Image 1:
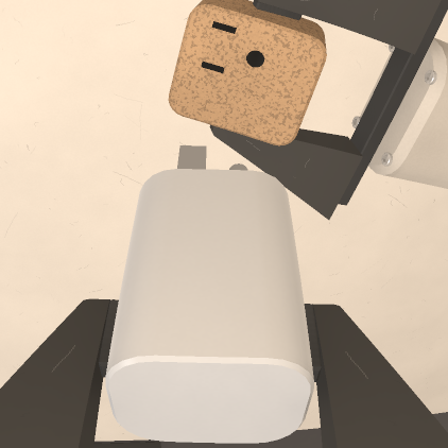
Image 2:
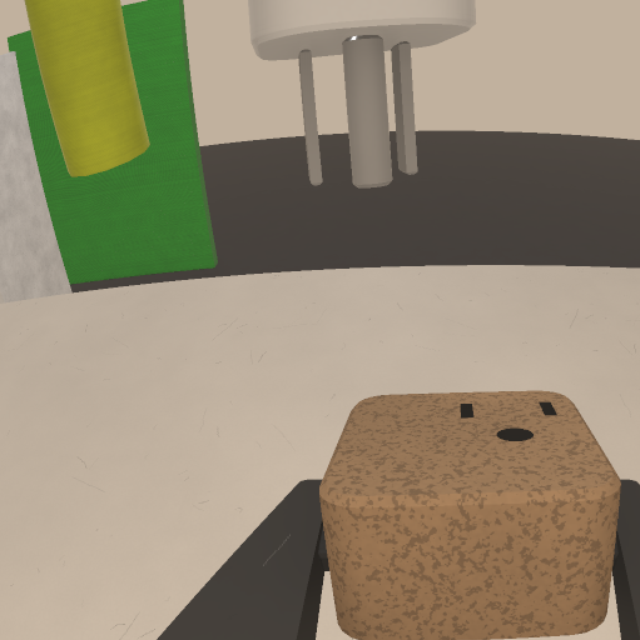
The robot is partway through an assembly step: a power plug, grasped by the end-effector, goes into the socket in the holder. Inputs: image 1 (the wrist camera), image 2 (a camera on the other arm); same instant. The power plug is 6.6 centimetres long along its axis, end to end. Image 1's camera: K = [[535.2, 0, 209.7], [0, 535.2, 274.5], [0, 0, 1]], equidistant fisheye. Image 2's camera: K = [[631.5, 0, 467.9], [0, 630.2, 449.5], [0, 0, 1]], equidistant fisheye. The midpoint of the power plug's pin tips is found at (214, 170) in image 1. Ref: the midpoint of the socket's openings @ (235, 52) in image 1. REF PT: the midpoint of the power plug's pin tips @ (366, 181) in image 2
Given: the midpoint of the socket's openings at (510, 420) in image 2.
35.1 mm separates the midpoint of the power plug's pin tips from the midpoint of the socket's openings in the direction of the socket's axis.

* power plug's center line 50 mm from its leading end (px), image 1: (210, 328)
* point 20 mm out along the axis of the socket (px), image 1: (225, 75)
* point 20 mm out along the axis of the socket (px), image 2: (511, 286)
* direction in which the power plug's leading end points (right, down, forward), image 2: [0.04, 0.85, 0.52]
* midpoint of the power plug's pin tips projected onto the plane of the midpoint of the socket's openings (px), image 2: (380, 435)
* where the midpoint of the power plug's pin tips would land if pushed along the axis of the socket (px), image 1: (232, 114)
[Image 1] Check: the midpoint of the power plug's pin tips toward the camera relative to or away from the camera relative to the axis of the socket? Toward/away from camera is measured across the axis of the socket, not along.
away
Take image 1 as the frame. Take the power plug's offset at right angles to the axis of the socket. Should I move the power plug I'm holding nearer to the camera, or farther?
I should move it nearer.
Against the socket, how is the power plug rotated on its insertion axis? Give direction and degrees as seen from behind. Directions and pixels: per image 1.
Anticlockwise 14°
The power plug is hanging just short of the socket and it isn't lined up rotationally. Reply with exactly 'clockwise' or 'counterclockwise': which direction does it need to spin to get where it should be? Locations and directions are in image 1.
clockwise
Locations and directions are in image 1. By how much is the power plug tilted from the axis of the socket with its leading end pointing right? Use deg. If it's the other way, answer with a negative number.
-9
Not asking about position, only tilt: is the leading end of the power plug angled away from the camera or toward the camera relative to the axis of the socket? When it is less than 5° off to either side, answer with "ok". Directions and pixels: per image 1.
ok
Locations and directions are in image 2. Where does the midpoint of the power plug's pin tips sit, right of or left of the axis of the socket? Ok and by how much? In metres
left, 0.0190 m
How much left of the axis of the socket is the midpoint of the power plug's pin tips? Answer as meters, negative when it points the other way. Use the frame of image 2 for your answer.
0.0190
